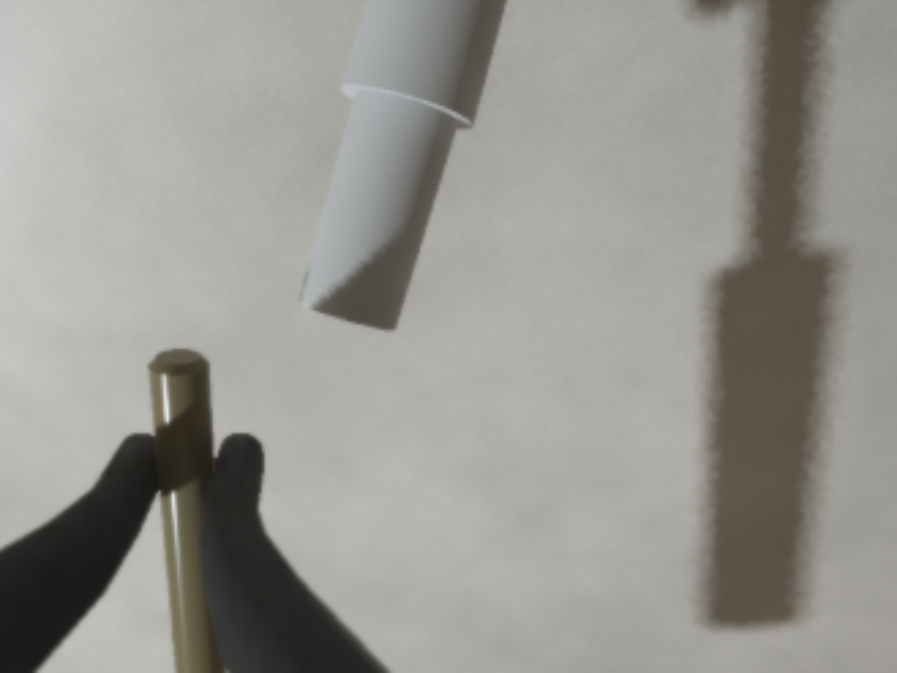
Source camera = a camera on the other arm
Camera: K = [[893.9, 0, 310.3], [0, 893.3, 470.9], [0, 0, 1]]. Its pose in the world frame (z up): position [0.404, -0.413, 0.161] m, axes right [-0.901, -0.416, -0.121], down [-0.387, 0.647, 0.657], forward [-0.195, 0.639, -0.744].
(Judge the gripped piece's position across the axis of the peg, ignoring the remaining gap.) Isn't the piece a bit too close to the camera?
No
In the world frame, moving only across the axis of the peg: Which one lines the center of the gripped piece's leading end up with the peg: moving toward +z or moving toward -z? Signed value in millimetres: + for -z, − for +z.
-9
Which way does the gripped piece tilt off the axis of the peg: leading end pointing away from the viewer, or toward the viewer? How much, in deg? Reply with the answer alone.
Toward, 12°
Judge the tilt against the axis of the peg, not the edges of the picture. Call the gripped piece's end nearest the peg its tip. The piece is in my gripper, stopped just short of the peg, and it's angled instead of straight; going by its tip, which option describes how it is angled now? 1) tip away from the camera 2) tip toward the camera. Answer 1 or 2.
2
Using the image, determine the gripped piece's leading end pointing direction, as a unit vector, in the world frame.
[-0.16, 0.87, 0.47]
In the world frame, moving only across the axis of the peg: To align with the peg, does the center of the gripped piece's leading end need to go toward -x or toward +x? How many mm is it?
+x, 16 mm
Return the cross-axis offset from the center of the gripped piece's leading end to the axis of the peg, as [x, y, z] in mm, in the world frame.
[16.0, 5.6, 8.8]
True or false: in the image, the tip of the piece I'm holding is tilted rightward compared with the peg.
False
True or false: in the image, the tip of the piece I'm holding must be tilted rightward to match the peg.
True
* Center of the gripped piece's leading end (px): (346,317)
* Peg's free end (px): (178,356)
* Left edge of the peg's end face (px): (155,356)
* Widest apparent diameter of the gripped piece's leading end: 102 px
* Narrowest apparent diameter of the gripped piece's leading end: 7 px
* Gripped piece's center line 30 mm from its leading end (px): (428,33)
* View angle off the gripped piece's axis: 86°
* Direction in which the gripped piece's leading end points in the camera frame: [-0.27, 0.93, 0.24]
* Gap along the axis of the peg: 2 mm
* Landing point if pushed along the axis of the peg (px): (346,334)
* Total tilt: 21°
